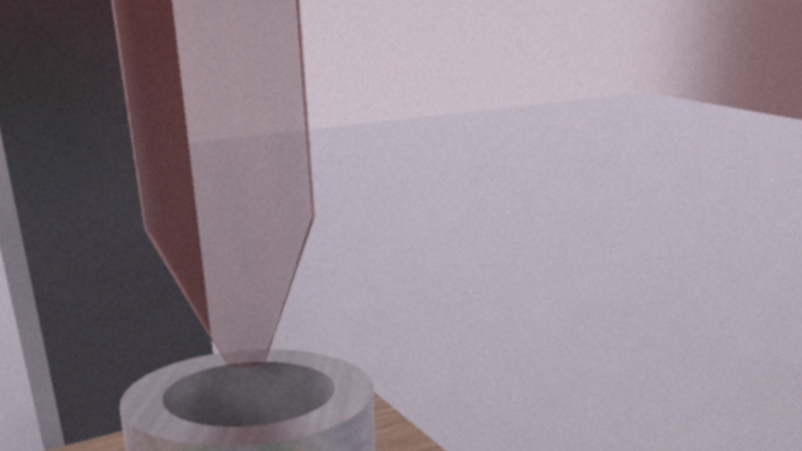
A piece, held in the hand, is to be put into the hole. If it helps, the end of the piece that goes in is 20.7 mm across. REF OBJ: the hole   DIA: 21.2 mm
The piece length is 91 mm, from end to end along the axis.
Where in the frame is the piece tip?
(246, 360)
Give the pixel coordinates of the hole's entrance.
(249, 391)
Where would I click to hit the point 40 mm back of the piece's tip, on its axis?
(211, 35)
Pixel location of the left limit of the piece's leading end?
(226, 362)
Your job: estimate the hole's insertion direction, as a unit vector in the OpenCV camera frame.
[0.00, 0.94, 0.35]
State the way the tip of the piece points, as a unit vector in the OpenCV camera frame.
[0.03, 0.93, 0.37]
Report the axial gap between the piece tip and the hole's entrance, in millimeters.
1.7 mm
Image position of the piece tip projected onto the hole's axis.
(248, 378)
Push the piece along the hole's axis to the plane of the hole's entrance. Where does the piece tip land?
(247, 372)
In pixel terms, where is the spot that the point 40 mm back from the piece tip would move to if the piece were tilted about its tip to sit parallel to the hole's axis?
(222, 35)
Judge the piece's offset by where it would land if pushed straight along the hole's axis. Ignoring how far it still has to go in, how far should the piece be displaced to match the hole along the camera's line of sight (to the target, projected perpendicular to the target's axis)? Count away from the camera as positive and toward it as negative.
-6.5 mm
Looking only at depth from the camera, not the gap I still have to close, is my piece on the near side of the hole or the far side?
It's on the far side.
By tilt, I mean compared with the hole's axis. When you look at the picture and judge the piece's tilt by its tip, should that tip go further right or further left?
The tip should go further left.
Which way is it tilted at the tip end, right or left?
right
